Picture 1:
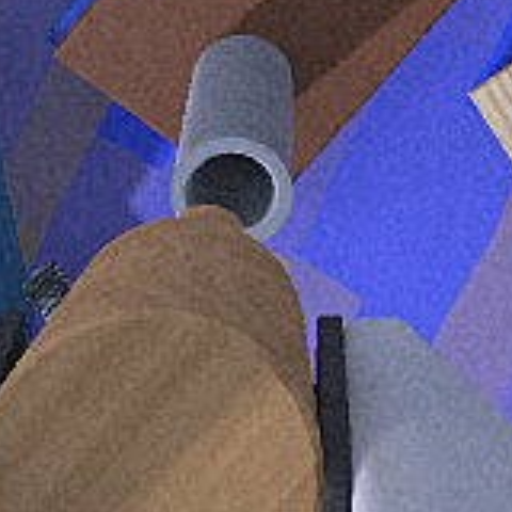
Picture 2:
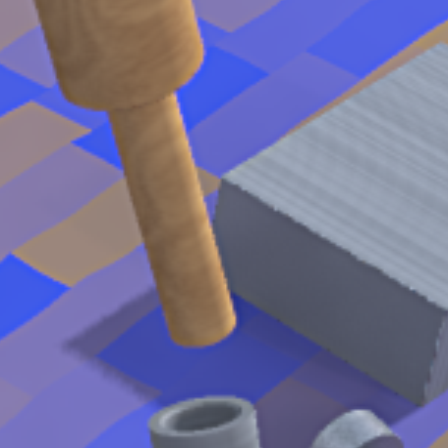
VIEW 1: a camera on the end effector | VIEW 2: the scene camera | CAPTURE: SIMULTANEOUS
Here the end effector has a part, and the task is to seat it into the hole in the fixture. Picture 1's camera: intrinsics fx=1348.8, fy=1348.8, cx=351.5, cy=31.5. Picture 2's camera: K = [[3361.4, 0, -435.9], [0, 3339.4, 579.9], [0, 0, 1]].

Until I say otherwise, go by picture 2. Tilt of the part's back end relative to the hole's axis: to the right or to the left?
left

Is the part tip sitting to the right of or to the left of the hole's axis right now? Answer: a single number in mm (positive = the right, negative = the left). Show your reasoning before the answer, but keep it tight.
Tip at [202, 326], hole at [200, 416]
Gap along the axis ≈ 14.2 mm
Pushed straight in, it lands at [216, 414]
Its miss has a component of 15.7 px to the right
Scale that way ≈ 6.77 px/mm
Offset = 15.7 / 6.77 = 2.3 mm
Answer: 2.3

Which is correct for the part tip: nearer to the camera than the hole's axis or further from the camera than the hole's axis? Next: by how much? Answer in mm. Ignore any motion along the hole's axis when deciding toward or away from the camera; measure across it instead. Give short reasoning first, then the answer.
Picture 2: tip at [202, 326], hole at [200, 416]
Picture 1: tip at [207, 245], hole at [231, 194]
Let g be the gap along the axis, d the offset away from picture 2's camera, and s the offset to the right in picture 2
s ≈ 2.3 mm
In picture 2 it looks 13.1 mm out along the axis: 0.94 g + 0.35 d = 13.1
In picture 1 it looks 6.4 mm out along the axis: 0.43 g + 0.85 d + 0.3 s = 6.4
Solving: g = 14.1 mm, d = -0.4 mm
Answer: nearer, 0.4 mm

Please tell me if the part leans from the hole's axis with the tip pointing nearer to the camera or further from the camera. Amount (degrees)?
further, 17 deg

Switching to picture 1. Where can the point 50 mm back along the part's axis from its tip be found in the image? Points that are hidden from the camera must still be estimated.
[182, 345]

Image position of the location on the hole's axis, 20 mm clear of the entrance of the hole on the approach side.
[224, 267]

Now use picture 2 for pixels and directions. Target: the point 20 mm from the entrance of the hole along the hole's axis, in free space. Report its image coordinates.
[181, 292]

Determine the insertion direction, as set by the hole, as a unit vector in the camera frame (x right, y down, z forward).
[0.21, 0.91, 0.36]

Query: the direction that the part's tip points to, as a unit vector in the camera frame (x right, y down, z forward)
[0.33, 0.74, 0.59]

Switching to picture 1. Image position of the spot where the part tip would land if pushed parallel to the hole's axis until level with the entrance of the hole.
[213, 194]

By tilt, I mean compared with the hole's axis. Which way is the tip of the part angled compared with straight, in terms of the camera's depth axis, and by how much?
Away from the camera, 18°

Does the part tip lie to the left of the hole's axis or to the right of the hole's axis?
left

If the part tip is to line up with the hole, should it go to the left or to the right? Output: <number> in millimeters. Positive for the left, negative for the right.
-2.3
